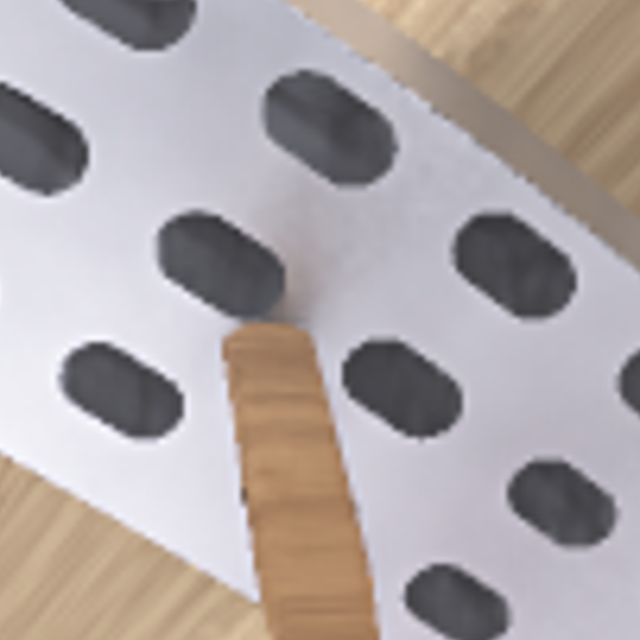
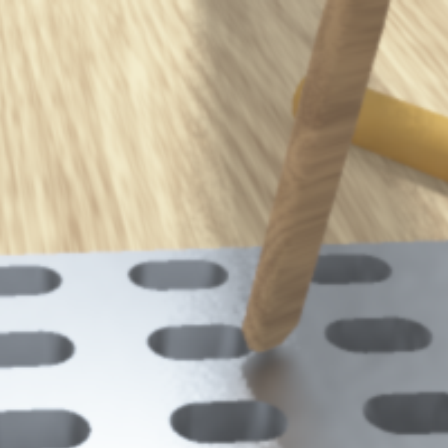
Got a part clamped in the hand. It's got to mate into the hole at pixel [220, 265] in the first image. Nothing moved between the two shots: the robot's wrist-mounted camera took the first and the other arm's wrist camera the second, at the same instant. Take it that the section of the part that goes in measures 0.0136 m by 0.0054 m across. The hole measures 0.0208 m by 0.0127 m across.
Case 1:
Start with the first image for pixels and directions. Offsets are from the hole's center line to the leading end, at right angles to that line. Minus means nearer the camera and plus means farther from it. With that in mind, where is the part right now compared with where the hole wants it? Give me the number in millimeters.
+10.0 mm
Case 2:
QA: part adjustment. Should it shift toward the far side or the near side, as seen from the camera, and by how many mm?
Near side, 10.0 mm
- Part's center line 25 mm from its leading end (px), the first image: [283, 423]
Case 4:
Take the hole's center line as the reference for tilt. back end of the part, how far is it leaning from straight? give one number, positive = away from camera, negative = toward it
+4°
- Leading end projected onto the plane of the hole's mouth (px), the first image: [264, 327]
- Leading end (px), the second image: [265, 344]
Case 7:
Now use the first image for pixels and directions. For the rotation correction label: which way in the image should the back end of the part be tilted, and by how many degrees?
Left, 5°
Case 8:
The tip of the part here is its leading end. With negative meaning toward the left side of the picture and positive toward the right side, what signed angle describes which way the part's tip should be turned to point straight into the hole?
+5°
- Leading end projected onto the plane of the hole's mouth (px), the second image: [264, 351]
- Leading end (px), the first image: [265, 332]
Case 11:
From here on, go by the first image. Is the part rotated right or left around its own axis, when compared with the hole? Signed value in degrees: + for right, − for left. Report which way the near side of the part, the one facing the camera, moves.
-36
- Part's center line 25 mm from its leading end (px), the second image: [299, 220]
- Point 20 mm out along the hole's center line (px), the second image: [211, 245]
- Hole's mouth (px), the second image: [201, 342]
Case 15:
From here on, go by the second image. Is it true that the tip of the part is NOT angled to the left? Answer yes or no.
no
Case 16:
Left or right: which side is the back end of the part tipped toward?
Right
